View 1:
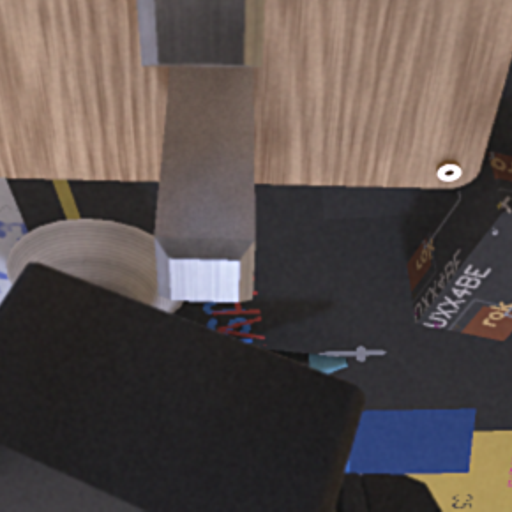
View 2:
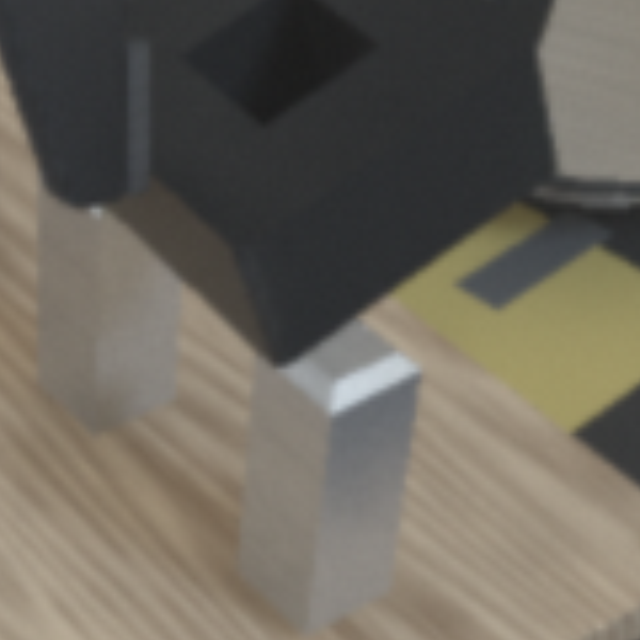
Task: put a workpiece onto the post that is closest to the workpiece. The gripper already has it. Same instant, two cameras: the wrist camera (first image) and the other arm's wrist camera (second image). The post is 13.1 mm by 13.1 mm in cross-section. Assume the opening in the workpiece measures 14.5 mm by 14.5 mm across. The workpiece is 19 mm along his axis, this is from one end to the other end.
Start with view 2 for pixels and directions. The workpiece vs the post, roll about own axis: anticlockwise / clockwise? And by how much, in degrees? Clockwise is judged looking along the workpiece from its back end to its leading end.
4° clockwise

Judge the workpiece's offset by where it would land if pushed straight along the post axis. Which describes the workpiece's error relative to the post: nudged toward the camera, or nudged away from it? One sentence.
It's nudged away from the camera.

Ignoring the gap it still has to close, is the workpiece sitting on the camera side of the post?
No

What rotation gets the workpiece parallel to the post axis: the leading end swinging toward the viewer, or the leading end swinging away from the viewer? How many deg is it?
13° toward

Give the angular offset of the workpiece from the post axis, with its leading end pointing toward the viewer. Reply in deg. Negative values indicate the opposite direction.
-13

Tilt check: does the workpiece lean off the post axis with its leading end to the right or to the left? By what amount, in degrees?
15° right

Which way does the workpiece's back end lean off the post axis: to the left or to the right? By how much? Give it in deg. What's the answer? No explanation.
15° left

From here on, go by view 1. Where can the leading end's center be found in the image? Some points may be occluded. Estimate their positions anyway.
(181, 410)

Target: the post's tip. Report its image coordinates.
(204, 281)

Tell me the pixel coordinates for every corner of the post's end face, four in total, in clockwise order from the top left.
(169, 259), (239, 261), (238, 302), (171, 299)

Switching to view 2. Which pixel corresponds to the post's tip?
(339, 345)

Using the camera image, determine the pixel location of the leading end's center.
(315, 178)

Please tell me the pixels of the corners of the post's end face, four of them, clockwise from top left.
(281, 339), (344, 309), (398, 352), (335, 383)

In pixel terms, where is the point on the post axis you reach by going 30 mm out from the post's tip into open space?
(364, 121)

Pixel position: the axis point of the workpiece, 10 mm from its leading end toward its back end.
(296, 113)

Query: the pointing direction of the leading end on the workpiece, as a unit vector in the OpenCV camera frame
[0.28, 0.61, 0.74]

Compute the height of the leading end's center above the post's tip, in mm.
21.0

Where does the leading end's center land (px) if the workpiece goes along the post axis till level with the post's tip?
(300, 331)

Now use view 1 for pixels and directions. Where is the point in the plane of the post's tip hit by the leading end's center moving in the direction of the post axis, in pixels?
(189, 260)
